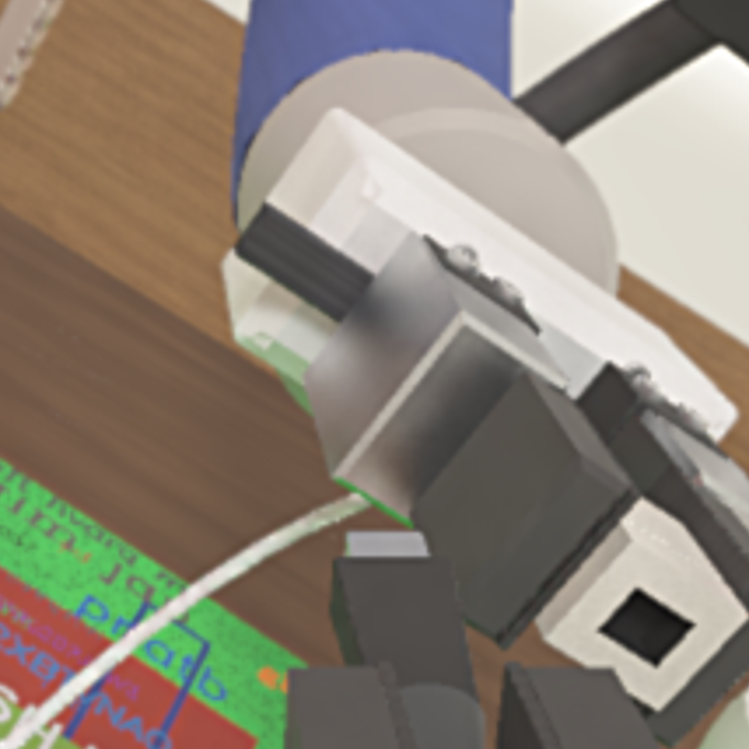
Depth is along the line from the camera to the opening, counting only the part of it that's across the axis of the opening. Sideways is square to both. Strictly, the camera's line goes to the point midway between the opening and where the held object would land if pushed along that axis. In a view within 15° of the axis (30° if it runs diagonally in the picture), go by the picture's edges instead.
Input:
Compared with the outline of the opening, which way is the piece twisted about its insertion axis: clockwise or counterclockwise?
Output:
It's twisted counterclockwise.

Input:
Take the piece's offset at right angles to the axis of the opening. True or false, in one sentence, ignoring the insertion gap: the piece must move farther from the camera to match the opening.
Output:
True, it must move farther from the camera.

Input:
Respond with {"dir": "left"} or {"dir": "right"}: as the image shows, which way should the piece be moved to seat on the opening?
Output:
{"dir": "right"}

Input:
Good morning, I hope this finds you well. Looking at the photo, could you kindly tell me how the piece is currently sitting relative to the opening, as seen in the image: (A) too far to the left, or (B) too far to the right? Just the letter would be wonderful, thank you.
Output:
A

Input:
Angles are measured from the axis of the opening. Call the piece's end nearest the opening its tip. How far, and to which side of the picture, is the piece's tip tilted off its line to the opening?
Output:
3° to the right

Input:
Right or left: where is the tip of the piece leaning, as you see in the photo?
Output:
right

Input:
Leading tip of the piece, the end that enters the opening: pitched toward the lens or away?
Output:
Toward the lens

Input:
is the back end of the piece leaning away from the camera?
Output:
yes

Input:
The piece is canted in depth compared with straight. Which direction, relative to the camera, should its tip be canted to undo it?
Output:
Away from the camera
